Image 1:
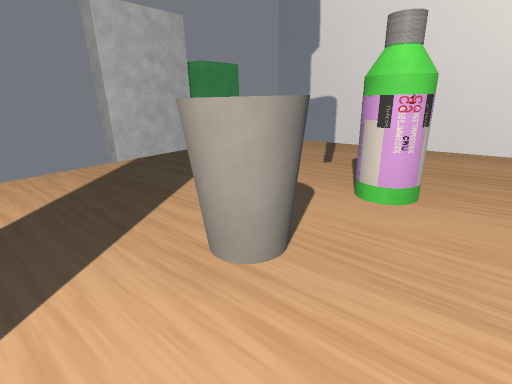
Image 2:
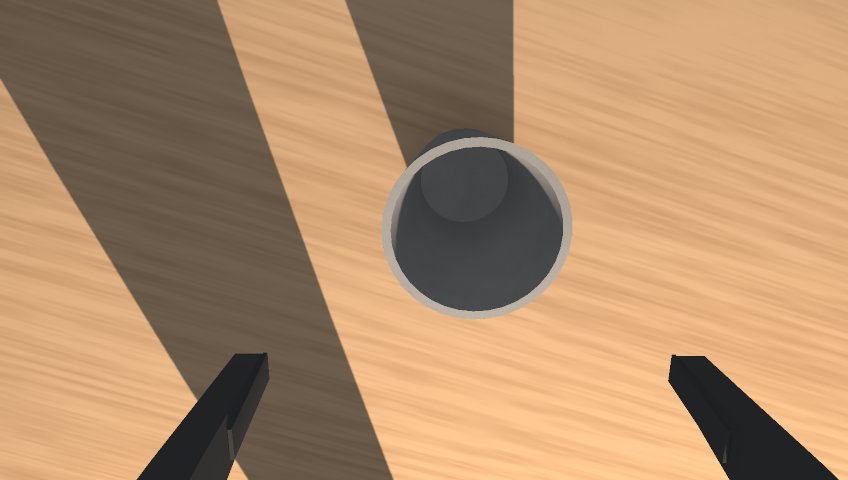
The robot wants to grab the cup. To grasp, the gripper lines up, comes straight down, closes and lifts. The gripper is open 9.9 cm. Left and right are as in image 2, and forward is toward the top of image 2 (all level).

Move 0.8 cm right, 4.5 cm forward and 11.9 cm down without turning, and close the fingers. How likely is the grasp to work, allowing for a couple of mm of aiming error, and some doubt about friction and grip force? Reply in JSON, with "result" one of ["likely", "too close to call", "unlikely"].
{"result": "unlikely"}

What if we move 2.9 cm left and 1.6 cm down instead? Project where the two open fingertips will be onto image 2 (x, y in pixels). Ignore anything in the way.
[173, 336] and [540, 338]

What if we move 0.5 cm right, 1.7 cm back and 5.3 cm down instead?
[321, 331] and [622, 333]

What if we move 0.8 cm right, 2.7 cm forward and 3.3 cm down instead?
[316, 222] and [669, 224]

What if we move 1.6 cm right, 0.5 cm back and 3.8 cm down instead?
[351, 318] and [678, 320]

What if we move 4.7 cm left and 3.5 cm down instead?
[137, 306] and [471, 308]

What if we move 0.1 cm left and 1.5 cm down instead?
[278, 337] and [647, 339]

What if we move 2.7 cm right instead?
[376, 364] and [777, 366]
